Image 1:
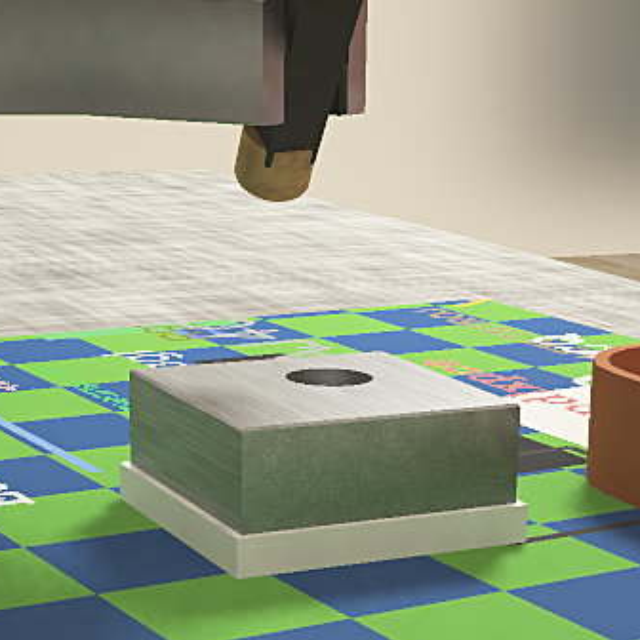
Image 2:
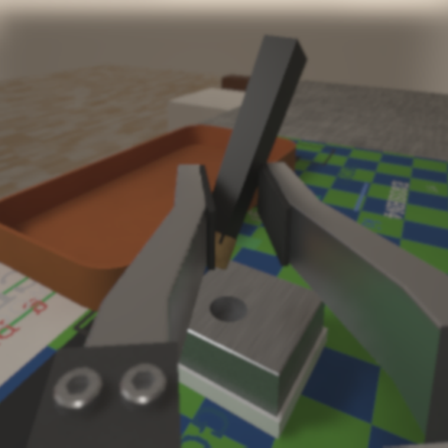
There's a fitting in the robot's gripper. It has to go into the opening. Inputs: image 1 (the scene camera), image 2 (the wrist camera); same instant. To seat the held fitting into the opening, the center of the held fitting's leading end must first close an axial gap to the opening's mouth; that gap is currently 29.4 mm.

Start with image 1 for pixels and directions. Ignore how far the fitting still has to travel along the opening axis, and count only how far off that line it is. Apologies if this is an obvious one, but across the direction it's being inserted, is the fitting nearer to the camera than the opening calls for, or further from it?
further
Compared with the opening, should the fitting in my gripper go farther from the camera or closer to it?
It should go closer to the camera.
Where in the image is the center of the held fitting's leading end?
[271, 178]
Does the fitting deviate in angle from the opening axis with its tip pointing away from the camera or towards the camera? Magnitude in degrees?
away, 32 degrees
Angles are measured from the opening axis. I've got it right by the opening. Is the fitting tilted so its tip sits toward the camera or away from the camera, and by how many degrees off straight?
Tip away from the camera, 32°
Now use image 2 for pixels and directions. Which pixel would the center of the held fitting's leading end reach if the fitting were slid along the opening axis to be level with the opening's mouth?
[207, 341]
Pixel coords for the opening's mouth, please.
[228, 308]
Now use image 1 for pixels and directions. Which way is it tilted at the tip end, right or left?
left
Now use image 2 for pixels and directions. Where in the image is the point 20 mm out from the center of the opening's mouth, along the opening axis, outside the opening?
[229, 259]
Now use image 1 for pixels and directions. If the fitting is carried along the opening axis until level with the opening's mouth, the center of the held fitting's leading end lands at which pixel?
[269, 357]
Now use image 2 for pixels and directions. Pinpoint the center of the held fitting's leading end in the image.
[208, 262]
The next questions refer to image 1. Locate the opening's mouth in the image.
[329, 377]
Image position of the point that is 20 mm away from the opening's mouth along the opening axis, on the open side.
[331, 250]
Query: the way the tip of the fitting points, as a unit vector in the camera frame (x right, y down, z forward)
[-0.22, 0.63, 0.74]
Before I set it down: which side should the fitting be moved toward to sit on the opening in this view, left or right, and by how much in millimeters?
Right, 10 millimeters
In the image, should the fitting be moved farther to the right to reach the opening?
Yes
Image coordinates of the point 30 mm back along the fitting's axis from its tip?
[306, 21]
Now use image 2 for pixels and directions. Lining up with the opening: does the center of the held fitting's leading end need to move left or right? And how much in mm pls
right, 7 mm
